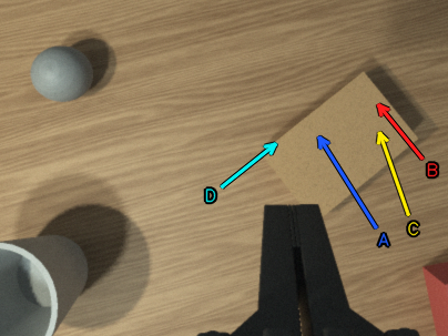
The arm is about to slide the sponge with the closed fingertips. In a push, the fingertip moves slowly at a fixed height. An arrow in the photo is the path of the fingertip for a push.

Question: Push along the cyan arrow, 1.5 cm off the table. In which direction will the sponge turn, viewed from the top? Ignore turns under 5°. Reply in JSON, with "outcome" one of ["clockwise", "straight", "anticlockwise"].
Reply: {"outcome": "clockwise"}
